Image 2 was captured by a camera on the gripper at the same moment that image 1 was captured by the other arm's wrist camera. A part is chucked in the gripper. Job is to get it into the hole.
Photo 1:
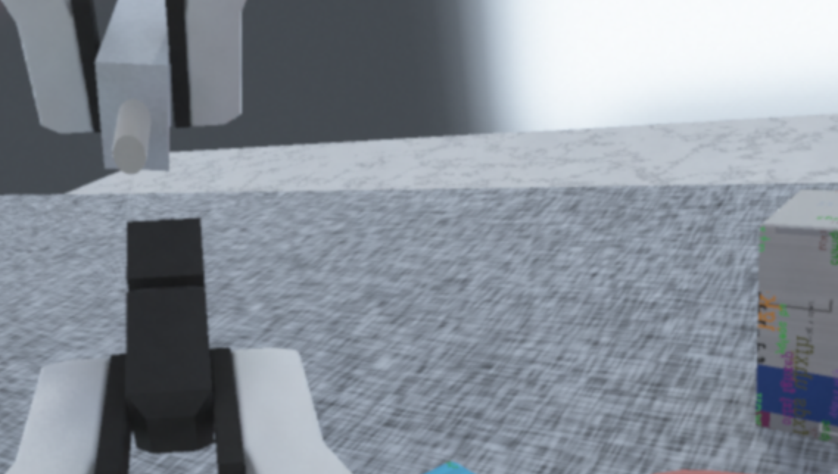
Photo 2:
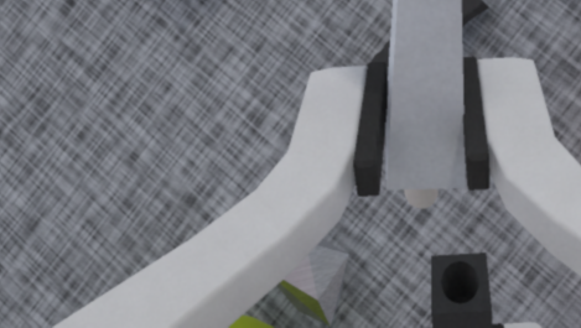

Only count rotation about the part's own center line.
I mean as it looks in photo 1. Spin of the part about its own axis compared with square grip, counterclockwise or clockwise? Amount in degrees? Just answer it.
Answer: 3° clockwise
